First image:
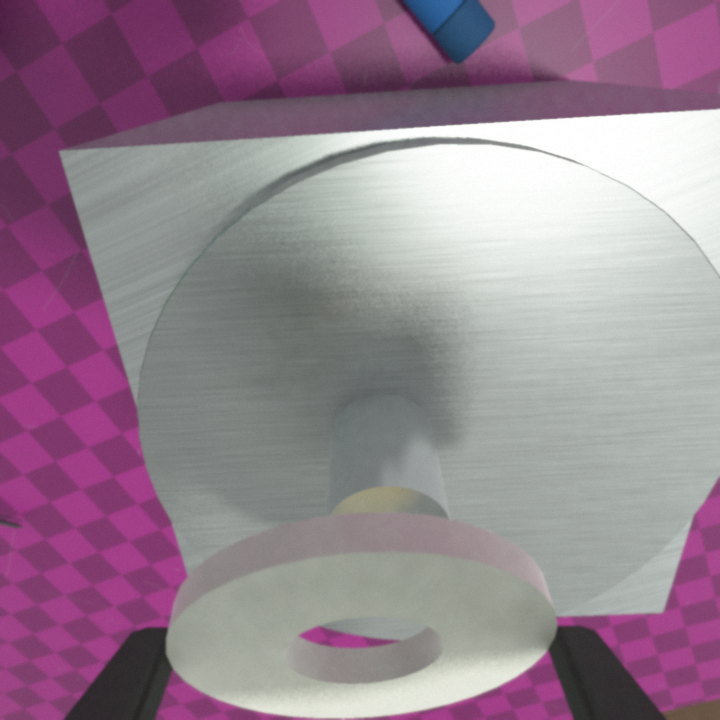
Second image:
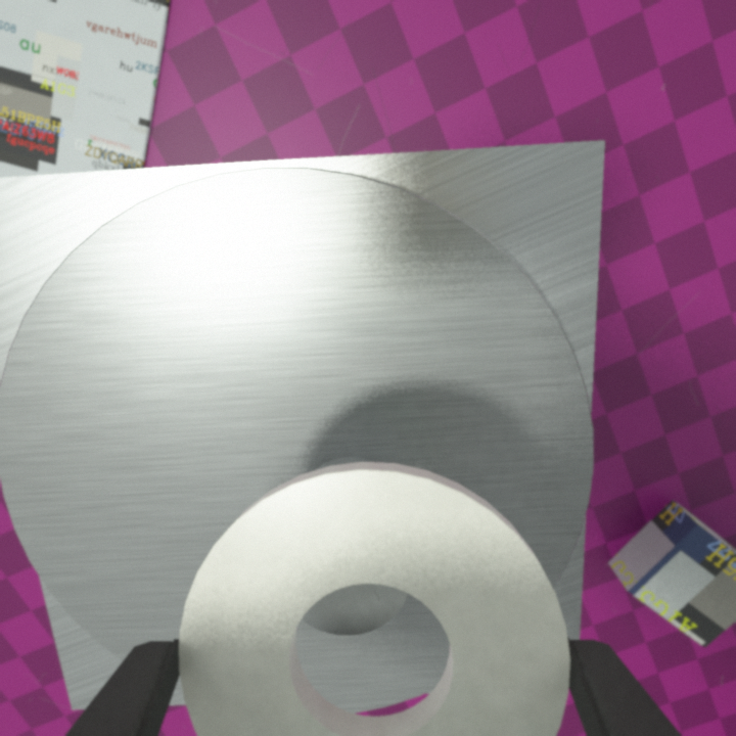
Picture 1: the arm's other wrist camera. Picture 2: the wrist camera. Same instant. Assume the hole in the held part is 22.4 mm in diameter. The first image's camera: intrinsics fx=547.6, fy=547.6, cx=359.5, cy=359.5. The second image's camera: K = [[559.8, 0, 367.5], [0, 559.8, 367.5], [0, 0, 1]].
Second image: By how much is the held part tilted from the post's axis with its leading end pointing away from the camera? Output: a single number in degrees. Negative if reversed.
12

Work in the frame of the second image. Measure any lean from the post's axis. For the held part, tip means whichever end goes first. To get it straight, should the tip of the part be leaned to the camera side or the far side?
Lean it 12° to the camera side.

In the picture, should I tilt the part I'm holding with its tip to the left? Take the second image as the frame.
Yes

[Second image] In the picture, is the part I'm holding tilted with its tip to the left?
No

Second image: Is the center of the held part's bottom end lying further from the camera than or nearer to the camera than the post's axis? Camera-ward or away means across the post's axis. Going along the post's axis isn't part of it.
nearer

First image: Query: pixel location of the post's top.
(387, 535)

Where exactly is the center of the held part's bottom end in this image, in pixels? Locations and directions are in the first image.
(362, 616)

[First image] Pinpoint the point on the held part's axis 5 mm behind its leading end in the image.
(364, 652)

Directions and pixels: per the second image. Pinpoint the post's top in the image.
(345, 582)

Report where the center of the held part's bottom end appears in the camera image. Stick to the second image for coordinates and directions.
(372, 642)

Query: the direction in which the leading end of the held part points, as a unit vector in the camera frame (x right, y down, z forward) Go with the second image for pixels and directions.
[0.06, -0.06, 1.00]

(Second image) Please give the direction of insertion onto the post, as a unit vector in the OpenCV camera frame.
[0.00, -0.27, 0.96]

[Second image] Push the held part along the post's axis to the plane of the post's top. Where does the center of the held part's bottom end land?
(371, 578)

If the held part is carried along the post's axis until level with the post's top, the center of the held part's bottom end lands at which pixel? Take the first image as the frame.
(361, 538)

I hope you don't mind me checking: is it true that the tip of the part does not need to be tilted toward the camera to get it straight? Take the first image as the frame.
Yes

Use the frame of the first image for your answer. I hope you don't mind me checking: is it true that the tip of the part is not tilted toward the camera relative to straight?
No

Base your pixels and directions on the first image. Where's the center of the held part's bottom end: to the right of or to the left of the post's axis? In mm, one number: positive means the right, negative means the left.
-4.5

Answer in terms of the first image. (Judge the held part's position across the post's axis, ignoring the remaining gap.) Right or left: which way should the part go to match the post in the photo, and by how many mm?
Right, 4.5 mm
